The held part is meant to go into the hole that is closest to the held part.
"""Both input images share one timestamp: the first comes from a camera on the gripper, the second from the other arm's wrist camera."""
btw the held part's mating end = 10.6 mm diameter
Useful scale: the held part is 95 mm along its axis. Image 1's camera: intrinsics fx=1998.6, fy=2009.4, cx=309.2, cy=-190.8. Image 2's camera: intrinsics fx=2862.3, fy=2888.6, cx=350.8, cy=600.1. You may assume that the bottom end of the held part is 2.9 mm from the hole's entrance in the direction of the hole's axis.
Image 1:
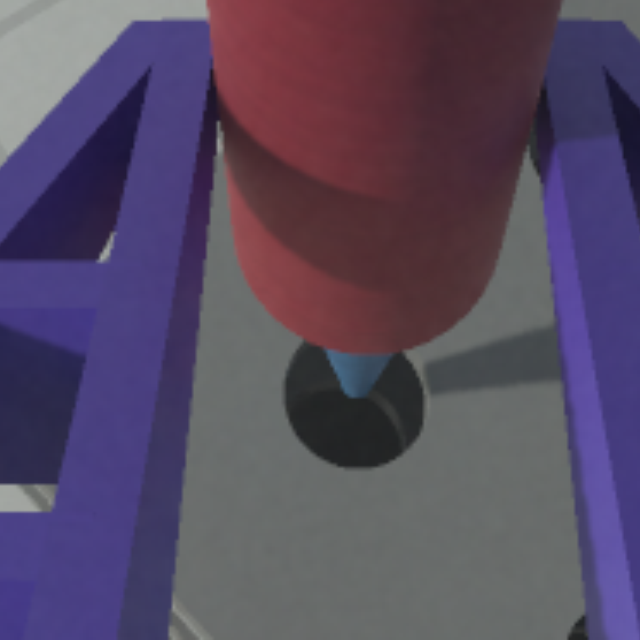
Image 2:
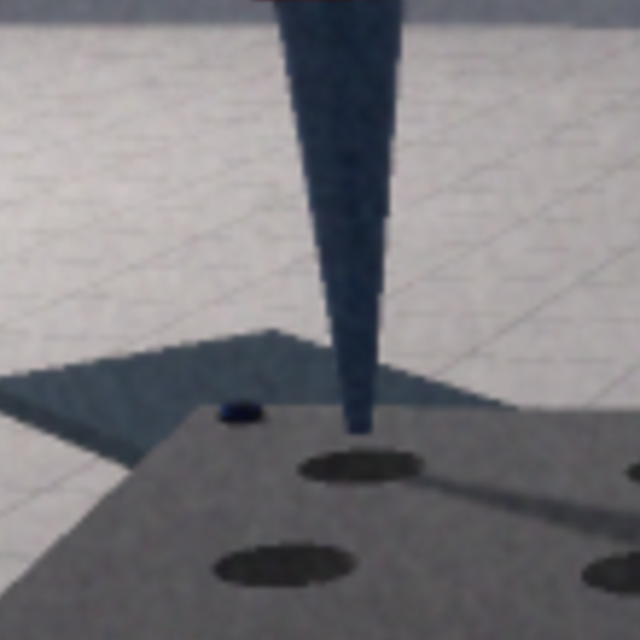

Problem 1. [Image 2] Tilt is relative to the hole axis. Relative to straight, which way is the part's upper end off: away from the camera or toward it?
Its upper end is off away from the camera.

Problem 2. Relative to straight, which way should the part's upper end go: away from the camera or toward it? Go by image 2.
Its upper end should go toward the camera.
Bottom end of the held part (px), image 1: (356, 383)
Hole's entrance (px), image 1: (357, 392)
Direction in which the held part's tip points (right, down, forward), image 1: [0.00, 0.51, 0.86]
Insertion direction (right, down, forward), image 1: [-0.05, 0.48, 0.88]
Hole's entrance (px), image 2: (362, 466)
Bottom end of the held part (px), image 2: (359, 431)
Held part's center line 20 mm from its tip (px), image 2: (348, 188)
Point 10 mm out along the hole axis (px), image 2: (357, 348)
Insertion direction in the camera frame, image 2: [0.04, 0.95, 0.30]
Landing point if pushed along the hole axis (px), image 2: (361, 466)
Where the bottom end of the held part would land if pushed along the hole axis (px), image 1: (353, 392)
